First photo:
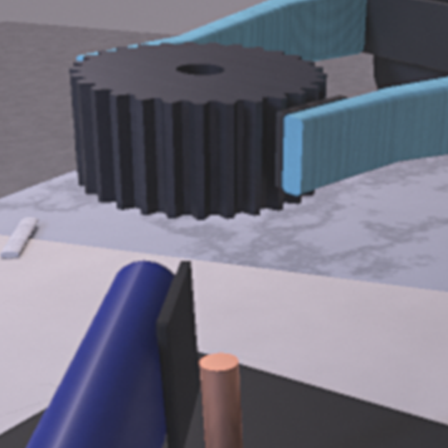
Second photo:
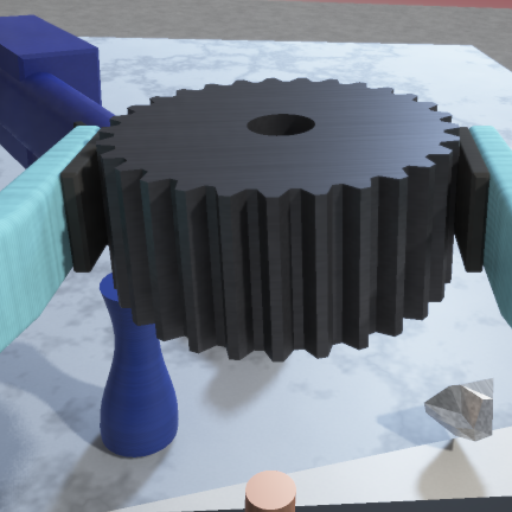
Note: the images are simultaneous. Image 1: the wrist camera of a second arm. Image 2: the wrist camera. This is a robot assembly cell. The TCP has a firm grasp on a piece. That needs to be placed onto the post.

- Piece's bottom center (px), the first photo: (202, 174)
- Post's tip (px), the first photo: (219, 361)
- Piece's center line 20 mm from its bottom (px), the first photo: (200, 77)
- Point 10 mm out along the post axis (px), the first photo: (216, 320)
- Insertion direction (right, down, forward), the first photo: [0.00, 0.91, 0.41]
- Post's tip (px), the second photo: (270, 489)
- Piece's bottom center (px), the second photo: (285, 261)
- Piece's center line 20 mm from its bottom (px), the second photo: (281, 135)
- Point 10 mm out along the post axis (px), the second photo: (273, 442)
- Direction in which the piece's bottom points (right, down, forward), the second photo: [0.00, 0.93, 0.37]
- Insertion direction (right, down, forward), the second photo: [-0.07, 0.93, 0.37]
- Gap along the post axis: 43.4 mm
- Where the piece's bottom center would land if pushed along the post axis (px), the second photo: (273, 483)
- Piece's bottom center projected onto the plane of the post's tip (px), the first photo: (213, 363)
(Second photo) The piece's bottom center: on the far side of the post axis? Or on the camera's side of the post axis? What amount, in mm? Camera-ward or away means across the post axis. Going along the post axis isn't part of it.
Far side, 1.4 mm
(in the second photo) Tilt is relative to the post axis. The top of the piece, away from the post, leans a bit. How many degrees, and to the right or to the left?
4° to the left
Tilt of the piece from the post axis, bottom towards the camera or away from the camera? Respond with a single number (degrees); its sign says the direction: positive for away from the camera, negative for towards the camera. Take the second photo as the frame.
-1
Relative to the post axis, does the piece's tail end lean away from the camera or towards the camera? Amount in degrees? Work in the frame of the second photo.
Away, 1 degree
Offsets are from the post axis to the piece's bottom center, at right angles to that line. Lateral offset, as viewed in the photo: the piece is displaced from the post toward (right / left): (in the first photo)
Left
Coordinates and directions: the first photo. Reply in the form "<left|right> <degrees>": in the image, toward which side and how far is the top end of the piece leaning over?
right 3
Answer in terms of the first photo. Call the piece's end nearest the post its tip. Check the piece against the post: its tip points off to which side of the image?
Left
